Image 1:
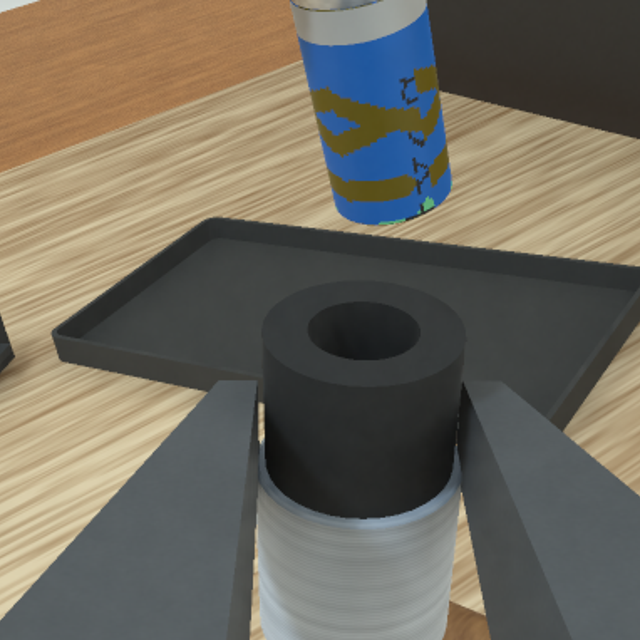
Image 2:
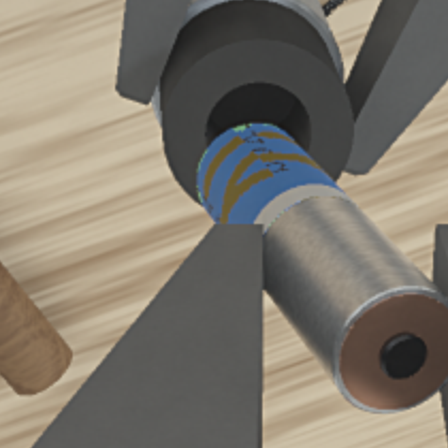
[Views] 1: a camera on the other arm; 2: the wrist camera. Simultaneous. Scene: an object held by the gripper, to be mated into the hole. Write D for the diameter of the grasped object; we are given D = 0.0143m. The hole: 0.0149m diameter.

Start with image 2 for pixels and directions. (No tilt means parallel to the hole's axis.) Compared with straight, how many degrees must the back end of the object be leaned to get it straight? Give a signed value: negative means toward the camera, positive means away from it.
-2.5°
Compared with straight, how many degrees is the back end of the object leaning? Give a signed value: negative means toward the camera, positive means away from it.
+2.5°
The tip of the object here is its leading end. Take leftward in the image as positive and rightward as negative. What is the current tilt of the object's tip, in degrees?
13.0°
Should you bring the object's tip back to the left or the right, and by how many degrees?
The right, 13.0°
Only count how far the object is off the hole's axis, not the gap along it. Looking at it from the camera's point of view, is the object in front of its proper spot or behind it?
front
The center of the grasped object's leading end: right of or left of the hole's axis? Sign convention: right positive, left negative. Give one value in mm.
-2
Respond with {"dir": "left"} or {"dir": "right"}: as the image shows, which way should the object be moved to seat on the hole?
{"dir": "right"}
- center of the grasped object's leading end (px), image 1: x=393, y=194
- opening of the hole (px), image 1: x=363, y=330
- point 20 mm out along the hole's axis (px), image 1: x=369, y=185
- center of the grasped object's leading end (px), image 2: x=249, y=175
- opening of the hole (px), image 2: x=258, y=133
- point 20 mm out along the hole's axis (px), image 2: x=270, y=188
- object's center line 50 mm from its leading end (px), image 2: x=400, y=353
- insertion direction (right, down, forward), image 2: [-0.10, -0.48, 0.87]
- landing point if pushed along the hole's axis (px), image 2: x=239, y=125
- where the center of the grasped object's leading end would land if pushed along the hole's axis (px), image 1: x=386, y=331
